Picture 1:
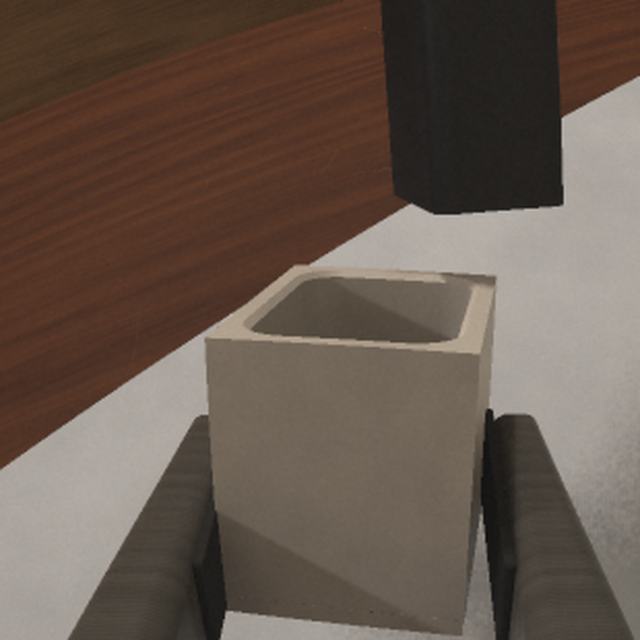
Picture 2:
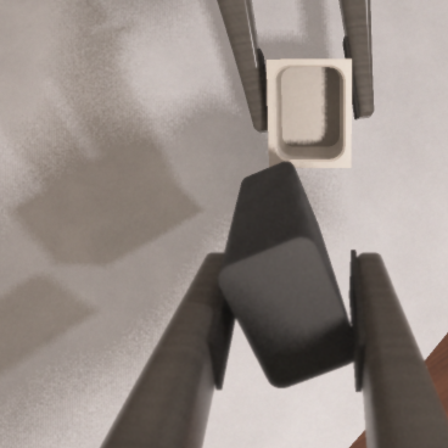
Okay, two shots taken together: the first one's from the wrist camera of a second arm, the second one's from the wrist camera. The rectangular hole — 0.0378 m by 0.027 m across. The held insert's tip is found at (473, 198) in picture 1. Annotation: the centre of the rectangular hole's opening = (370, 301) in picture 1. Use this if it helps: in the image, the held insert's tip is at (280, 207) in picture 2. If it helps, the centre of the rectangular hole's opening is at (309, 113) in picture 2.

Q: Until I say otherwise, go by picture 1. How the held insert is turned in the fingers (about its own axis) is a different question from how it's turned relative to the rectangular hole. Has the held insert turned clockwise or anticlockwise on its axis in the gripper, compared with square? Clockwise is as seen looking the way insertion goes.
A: anticlockwise

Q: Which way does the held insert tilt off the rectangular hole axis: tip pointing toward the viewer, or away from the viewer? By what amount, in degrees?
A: 0°

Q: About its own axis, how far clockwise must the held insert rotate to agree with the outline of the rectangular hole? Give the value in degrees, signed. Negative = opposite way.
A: 21

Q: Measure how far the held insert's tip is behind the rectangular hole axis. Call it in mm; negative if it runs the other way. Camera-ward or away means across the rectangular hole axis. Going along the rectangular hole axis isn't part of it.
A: 34.6

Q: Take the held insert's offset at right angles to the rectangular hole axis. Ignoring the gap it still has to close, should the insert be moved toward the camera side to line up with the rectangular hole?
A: Yes

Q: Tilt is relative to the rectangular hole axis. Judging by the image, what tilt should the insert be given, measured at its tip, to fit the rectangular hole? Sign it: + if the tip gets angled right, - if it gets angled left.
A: -5°

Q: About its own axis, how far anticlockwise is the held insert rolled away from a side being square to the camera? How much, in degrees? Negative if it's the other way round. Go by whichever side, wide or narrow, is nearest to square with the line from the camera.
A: 17
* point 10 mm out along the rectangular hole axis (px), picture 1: (372, 231)
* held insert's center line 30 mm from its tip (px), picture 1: (464, 28)
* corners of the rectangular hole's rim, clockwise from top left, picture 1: (238, 331), (309, 270), (475, 278), (454, 344)
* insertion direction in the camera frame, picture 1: [-0.03, 0.91, 0.41]
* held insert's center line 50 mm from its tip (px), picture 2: (284, 245)
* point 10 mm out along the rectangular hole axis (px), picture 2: (309, 116)
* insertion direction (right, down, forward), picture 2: [0.04, -0.38, 0.92]
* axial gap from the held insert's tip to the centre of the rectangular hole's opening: 10.8 mm
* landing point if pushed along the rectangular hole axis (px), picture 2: (282, 200)
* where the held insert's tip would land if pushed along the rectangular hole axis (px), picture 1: (470, 257)

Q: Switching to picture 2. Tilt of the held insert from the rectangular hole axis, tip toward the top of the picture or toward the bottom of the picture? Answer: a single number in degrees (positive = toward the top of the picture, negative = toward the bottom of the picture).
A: -1
